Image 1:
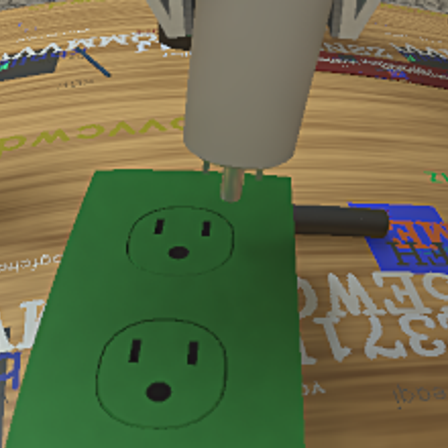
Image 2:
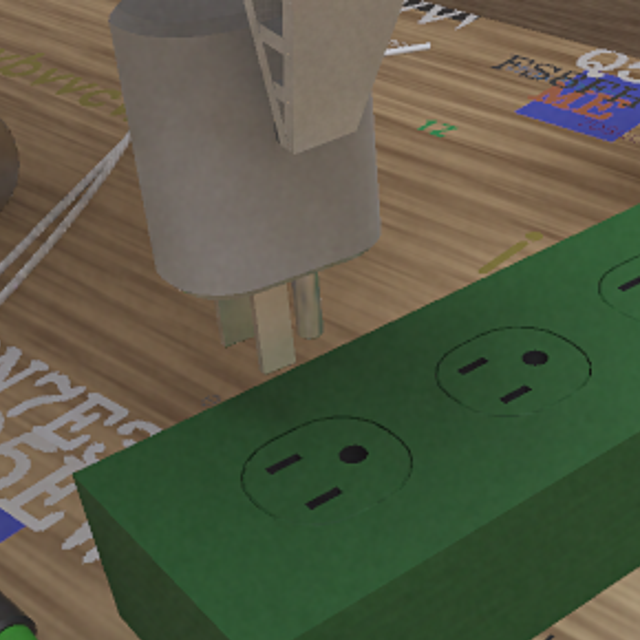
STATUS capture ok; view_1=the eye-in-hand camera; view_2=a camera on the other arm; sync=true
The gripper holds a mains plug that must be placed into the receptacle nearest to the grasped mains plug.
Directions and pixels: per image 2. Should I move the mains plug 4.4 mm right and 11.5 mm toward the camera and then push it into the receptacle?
No. Tilt the mains plug's tail end 5 degrees toward the camera, pivoting on its bottom. Then make that move, and guide it straight in.
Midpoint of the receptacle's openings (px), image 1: (180,238)
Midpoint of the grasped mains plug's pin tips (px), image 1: (231,182)
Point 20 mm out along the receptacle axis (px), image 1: (180,175)
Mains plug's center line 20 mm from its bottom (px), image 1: (242,113)
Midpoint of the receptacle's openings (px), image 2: (327,468)
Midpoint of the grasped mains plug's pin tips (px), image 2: (283,345)
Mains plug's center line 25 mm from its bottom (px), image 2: (266,209)
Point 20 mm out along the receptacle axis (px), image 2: (314,377)
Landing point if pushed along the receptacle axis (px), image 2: (297,433)
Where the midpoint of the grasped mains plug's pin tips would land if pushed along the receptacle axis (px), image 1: (226,245)
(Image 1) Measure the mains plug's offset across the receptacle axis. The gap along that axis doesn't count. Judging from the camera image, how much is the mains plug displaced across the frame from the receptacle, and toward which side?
12.1 mm toward the right
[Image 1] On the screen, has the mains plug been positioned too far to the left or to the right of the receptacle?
It has been positioned too far to the right.
